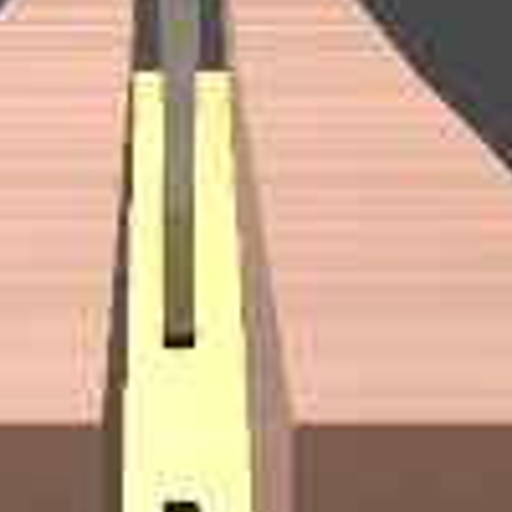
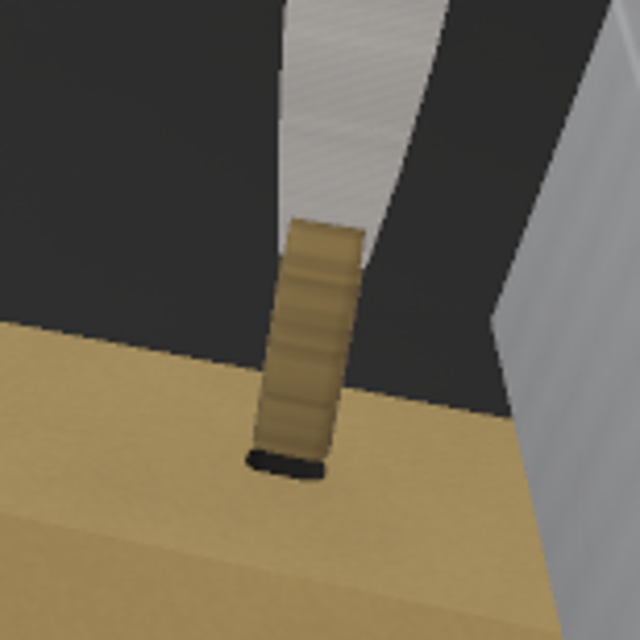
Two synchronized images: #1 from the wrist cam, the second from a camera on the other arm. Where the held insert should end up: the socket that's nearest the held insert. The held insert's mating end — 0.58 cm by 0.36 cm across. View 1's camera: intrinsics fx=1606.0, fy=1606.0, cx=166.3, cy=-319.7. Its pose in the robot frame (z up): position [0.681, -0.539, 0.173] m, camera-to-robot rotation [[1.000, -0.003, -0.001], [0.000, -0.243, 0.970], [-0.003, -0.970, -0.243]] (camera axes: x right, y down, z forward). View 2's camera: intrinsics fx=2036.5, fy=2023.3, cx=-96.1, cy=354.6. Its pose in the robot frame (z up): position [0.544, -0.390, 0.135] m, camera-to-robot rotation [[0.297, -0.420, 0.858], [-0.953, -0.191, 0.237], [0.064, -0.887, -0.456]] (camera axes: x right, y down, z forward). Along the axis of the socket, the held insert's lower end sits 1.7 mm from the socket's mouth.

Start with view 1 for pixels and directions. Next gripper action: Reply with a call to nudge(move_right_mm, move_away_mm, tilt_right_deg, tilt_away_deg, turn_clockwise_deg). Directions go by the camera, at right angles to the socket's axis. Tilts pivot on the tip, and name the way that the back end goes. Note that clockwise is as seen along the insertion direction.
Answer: nudge(0.0, 0.1, 0, 0, 0)
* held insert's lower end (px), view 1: (178, 319)
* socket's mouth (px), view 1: (178, 332)
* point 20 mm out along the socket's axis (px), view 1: (178, 172)
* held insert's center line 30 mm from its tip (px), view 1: (179, 75)
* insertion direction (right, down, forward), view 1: [0.00, 0.97, 0.24]
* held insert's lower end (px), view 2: (291, 445)
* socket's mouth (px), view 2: (285, 464)
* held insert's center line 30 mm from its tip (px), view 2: (355, 68)
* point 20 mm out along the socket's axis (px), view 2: (327, 223)
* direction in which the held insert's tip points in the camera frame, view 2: [-0.06, 0.89, 0.45]
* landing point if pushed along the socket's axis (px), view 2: (287, 464)
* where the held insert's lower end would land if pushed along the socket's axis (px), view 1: (178, 333)
